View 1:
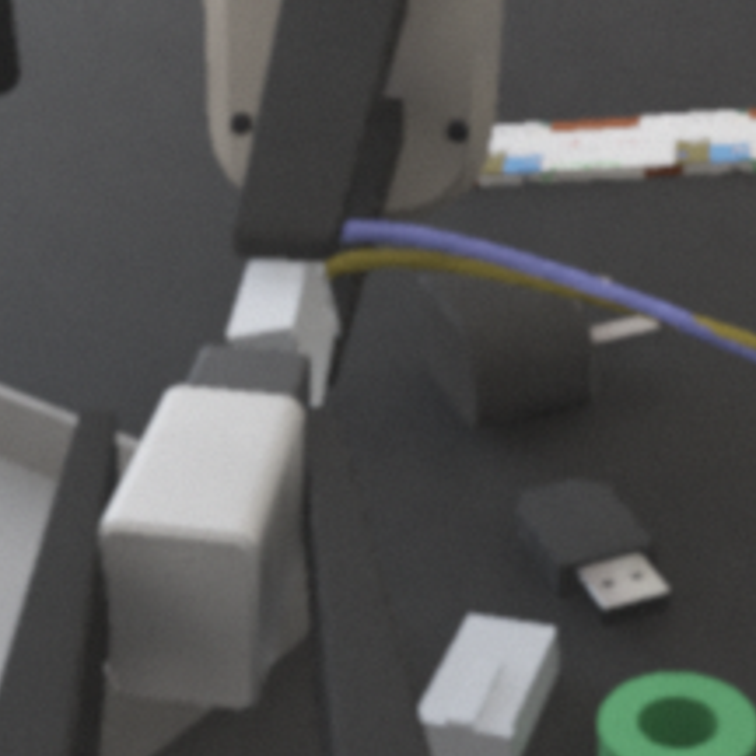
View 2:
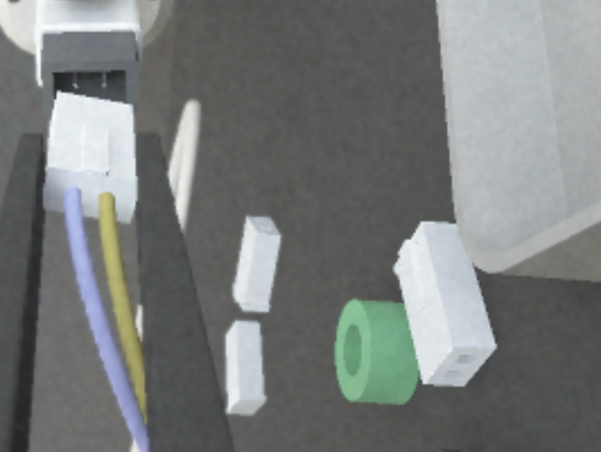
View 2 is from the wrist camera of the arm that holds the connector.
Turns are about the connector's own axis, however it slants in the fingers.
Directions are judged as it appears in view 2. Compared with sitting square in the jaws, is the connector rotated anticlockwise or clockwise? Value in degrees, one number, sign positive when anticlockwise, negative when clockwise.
-13

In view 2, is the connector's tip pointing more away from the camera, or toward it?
away
